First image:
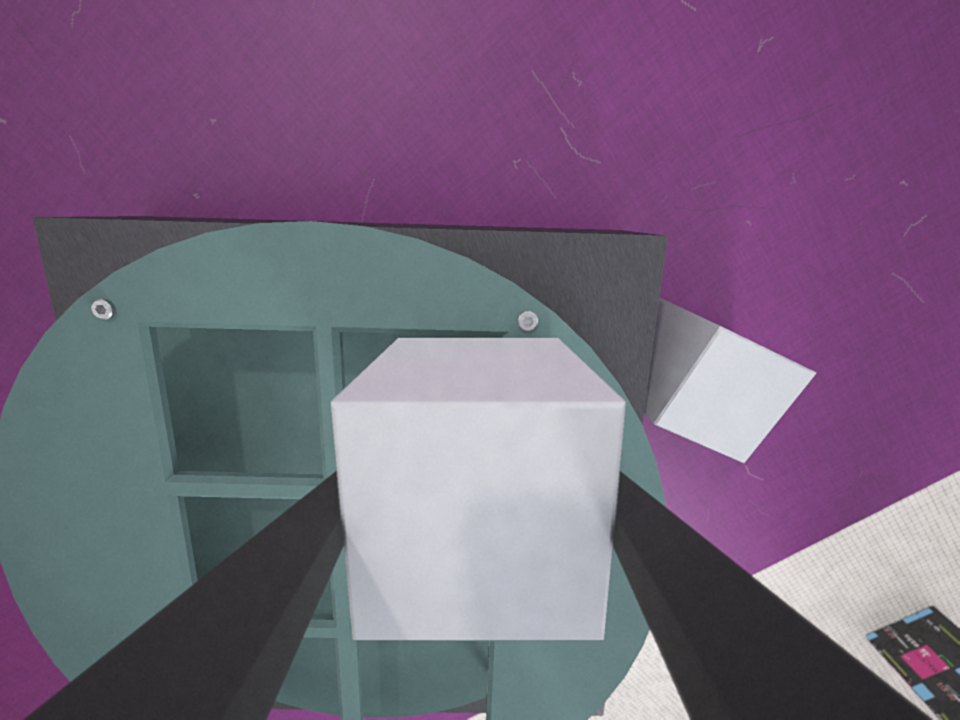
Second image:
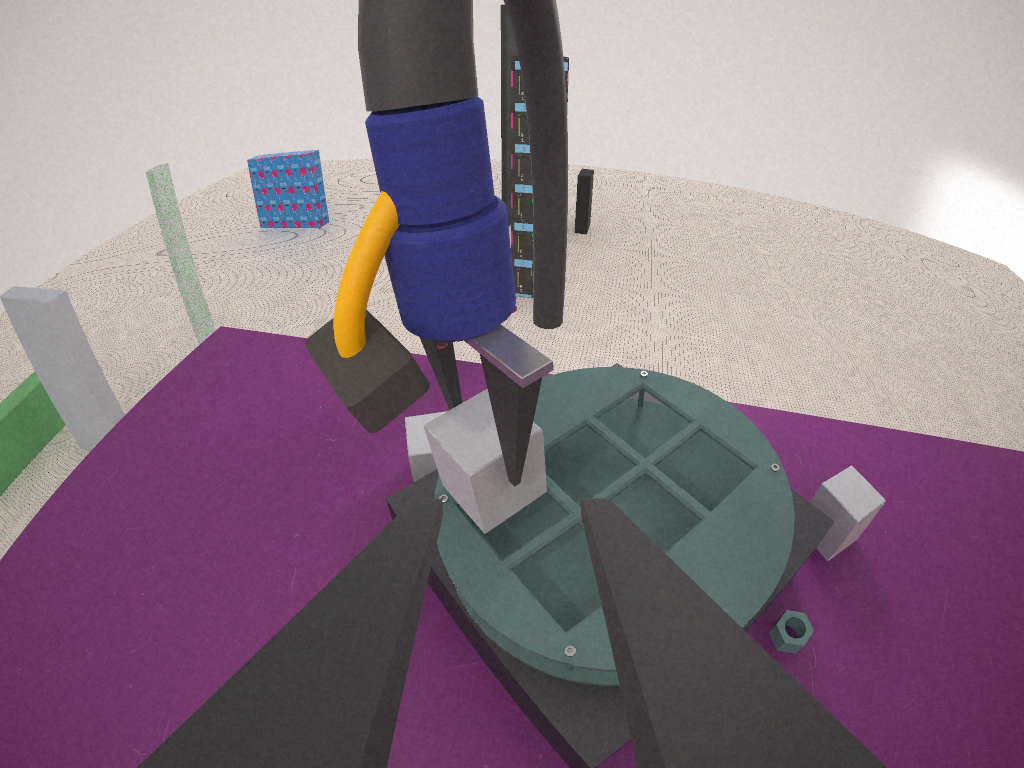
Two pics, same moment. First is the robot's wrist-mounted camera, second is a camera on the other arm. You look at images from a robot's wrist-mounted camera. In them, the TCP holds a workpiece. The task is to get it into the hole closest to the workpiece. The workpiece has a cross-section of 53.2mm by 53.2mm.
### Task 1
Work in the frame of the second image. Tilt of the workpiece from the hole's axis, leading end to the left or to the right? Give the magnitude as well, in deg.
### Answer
0 degrees

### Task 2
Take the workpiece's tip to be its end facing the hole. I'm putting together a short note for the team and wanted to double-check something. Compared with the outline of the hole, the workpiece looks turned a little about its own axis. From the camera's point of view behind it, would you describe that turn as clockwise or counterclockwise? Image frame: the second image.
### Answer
Counterclockwise

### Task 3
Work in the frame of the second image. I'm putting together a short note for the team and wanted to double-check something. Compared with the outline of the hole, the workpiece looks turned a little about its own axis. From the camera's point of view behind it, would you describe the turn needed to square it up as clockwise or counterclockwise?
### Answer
Clockwise

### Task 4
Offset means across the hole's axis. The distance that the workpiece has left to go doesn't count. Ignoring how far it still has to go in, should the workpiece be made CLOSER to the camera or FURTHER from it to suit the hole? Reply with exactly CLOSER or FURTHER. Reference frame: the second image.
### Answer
CLOSER

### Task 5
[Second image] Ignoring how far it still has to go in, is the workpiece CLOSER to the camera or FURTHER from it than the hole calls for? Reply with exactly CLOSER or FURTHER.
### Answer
FURTHER

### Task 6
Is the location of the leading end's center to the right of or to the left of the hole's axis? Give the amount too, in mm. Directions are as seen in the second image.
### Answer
10.1 mm left

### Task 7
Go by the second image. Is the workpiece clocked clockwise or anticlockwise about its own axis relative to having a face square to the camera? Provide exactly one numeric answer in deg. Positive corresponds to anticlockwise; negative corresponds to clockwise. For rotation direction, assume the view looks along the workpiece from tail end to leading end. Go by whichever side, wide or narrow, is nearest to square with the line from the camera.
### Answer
27
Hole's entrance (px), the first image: (420, 412)
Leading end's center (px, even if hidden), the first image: (478, 412)
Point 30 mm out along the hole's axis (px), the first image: (406, 451)
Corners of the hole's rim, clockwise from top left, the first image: (337, 332), (502, 337), (496, 485), (345, 481)
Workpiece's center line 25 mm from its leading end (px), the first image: (478, 443)
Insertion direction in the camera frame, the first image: [0.00, -0.24, 0.97]
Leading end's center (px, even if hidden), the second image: (493, 489)
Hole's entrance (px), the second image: (512, 507)
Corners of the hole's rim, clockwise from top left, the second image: (456, 502), (520, 463), (569, 512), (502, 557)
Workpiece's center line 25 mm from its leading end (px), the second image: (489, 467)
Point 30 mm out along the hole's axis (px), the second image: (507, 482)
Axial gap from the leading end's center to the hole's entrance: 1.1 mm
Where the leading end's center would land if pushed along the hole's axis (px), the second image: (494, 490)
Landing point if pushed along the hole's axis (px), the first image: (478, 411)

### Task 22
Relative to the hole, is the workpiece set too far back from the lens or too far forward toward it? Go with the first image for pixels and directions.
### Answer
Too far forward toward the lens, 4.5 mm.

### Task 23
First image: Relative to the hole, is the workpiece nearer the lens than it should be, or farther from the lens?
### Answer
Nearer
